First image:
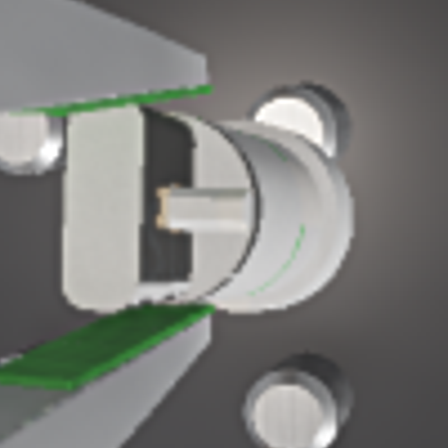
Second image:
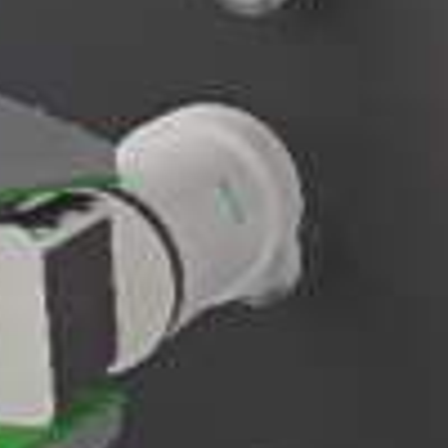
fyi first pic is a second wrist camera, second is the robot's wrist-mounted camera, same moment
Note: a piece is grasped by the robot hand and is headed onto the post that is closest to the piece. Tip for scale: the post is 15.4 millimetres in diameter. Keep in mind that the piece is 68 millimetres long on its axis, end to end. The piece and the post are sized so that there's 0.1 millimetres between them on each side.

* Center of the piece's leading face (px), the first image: [262, 217]
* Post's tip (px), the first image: [287, 134]
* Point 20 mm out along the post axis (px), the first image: [258, 142]
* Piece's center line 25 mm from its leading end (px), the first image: [215, 213]
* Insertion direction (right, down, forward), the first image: [0.19, 0.02, 0.98]
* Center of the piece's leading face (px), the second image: [212, 196]
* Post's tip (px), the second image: [250, 259]
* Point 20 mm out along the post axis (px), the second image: [205, 276]
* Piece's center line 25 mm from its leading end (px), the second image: [152, 236]
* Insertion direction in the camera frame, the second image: [0.34, -0.02, 0.94]
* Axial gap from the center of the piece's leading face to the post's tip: 17 mm
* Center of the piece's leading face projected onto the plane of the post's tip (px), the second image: [250, 187]
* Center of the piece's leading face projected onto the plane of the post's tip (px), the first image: [286, 205]

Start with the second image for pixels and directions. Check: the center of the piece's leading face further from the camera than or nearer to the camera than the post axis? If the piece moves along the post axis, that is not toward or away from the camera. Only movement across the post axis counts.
Nearer

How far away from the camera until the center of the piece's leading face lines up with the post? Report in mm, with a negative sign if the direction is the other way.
+3

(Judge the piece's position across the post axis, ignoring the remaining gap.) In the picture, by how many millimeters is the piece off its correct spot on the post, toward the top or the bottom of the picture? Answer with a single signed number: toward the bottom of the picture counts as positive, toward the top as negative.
-11 mm

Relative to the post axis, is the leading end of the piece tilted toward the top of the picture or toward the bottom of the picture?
Up

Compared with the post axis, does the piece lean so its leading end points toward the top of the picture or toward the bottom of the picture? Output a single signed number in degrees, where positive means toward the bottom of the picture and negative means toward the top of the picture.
-8

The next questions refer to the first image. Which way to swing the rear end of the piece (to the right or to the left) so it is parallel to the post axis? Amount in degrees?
Right, 2 deg
